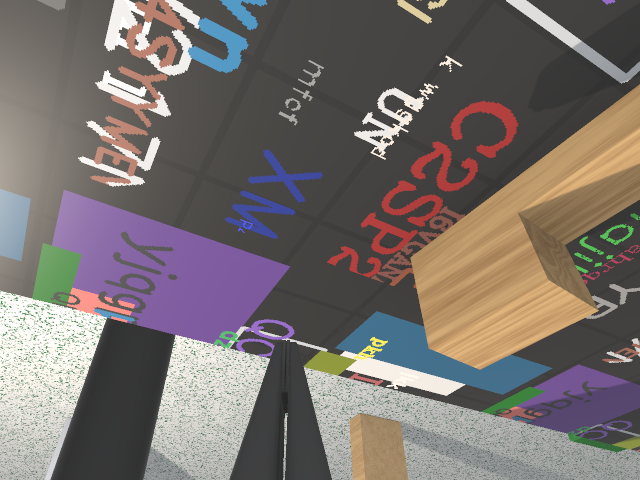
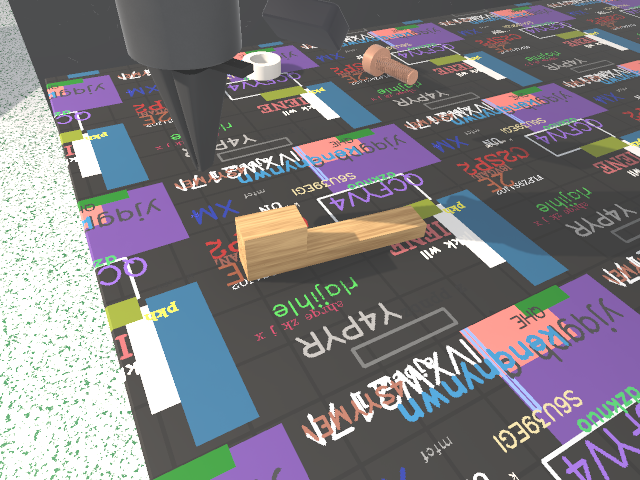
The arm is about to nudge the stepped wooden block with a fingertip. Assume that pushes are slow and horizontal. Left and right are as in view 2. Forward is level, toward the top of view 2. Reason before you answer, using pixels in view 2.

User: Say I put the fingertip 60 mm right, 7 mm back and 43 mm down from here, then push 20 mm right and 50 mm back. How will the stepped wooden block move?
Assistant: Center of mass: (312, 238)
Path: (282, 217) to (303, 259)
Looking along the push, its line passes 13 mm right of the center of mass.
Pushing on the right turns it counterclockwise.
Answer: It slides, and turns counterclockwise by about 25° (seen from above).
